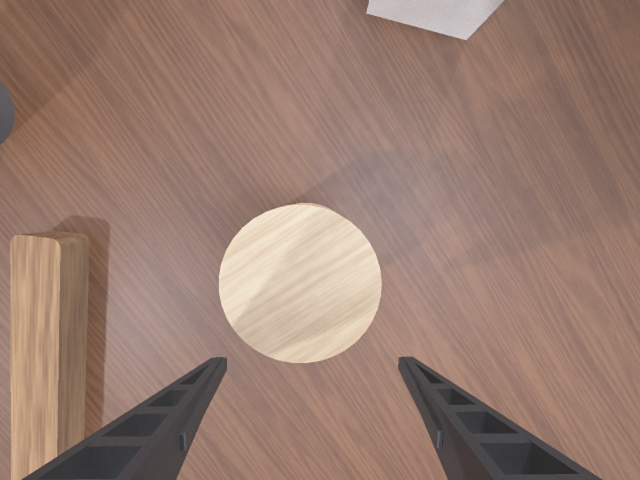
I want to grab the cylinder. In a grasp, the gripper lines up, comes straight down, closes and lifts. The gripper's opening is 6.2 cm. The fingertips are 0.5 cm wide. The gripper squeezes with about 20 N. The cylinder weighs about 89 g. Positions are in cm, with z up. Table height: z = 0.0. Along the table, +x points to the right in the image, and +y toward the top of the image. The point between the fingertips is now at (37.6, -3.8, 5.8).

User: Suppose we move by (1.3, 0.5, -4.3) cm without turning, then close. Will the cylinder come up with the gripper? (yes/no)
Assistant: no
